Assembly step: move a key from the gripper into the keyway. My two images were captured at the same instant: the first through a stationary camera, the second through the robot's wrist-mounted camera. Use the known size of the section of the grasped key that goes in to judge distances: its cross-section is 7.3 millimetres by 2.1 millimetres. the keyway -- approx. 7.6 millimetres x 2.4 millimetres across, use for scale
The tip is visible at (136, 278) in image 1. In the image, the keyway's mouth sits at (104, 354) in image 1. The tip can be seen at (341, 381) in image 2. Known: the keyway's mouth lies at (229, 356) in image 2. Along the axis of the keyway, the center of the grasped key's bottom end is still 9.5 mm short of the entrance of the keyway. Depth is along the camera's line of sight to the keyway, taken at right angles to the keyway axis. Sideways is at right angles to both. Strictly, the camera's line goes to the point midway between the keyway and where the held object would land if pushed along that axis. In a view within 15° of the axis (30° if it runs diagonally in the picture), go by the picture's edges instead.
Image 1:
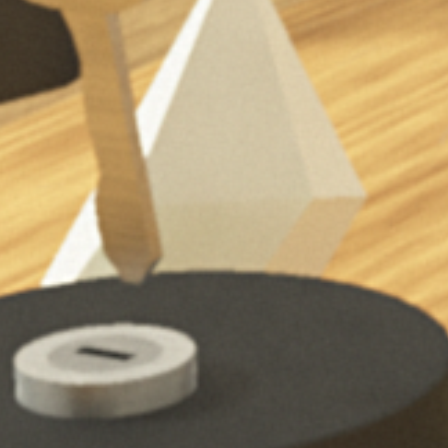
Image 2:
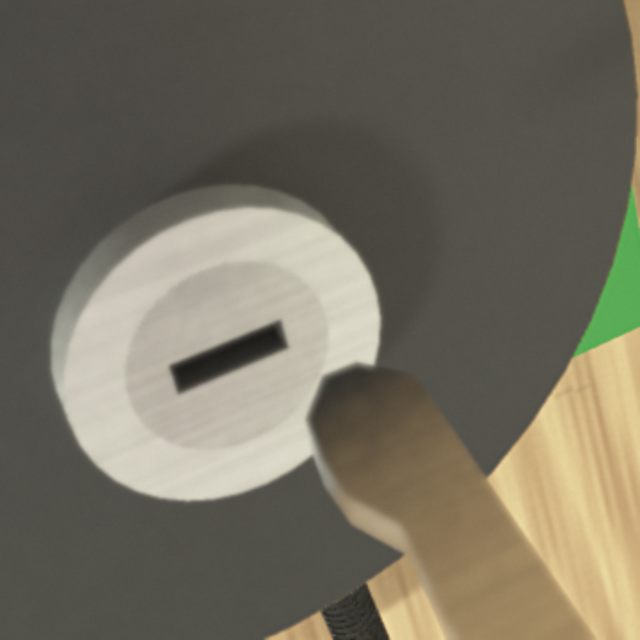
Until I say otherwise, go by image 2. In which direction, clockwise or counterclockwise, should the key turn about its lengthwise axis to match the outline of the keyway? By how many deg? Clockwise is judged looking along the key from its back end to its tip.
counterclockwise, 2°
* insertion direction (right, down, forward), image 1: [0.02, 0.96, 0.28]
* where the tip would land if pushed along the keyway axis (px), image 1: (142, 356)
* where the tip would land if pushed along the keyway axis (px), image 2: (293, 316)
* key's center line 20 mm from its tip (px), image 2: (483, 609)
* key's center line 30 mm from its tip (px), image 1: (91, 38)
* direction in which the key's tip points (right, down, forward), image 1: [0.10, 0.90, 0.42]
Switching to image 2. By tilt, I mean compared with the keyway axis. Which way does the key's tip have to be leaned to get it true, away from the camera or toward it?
Away
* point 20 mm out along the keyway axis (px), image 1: (92, 188)
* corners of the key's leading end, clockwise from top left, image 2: (322, 375), (356, 361), (360, 387), (327, 401)
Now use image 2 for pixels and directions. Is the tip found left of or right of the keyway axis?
right
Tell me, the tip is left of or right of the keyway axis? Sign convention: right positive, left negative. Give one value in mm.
5
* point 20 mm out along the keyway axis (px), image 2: (331, 518)
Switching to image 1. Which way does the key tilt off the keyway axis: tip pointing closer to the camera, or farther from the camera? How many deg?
farther, 7°
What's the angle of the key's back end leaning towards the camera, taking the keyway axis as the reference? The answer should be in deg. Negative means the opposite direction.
7
